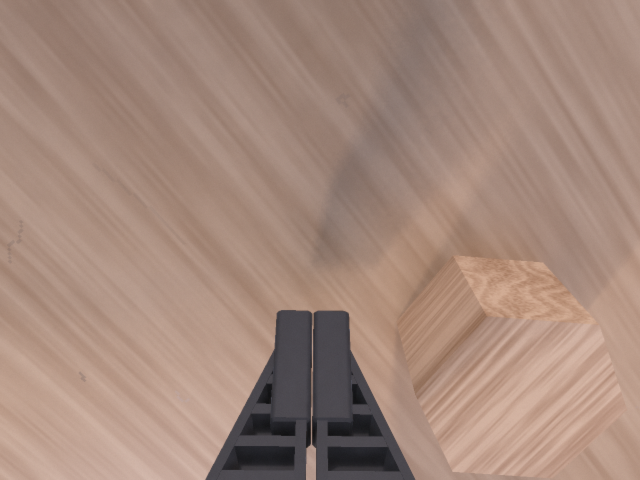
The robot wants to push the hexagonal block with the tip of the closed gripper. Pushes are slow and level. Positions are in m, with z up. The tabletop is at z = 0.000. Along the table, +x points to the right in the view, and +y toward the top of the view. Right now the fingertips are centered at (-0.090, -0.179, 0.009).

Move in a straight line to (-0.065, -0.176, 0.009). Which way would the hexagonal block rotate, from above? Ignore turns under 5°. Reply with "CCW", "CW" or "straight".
CW

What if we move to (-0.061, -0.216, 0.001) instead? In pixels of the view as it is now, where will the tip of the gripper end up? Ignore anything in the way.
(443, 449)

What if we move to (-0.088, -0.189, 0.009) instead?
(323, 369)
